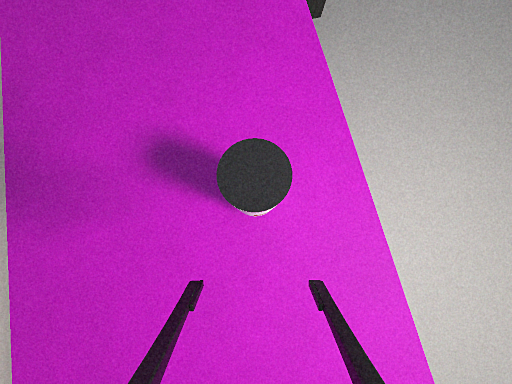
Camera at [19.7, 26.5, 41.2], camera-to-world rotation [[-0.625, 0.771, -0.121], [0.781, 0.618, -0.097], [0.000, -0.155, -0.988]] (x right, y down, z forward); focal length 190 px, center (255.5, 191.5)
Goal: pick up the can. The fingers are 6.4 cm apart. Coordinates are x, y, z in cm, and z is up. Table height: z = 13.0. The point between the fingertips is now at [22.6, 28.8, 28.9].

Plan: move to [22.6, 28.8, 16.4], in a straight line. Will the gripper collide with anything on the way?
No.
